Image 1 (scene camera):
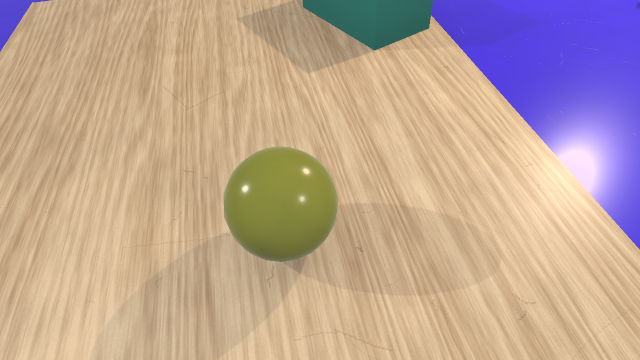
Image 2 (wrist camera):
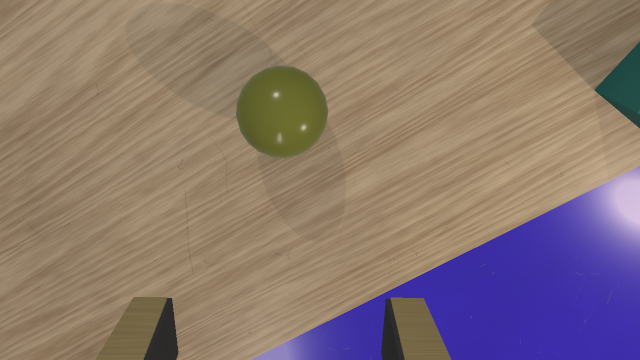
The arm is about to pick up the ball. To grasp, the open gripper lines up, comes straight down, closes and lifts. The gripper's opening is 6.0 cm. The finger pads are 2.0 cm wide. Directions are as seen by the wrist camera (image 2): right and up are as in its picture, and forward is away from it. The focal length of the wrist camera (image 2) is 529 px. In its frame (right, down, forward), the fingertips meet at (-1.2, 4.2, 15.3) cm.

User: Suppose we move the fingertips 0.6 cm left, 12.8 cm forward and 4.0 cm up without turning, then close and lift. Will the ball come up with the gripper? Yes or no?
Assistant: No

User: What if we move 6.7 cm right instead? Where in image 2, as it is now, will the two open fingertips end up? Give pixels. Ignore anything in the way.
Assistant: (408, 325) and (613, 325)

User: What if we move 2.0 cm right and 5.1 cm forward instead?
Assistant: (263, 289) and (418, 289)

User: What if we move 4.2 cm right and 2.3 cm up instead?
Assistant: (320, 247) and (526, 248)
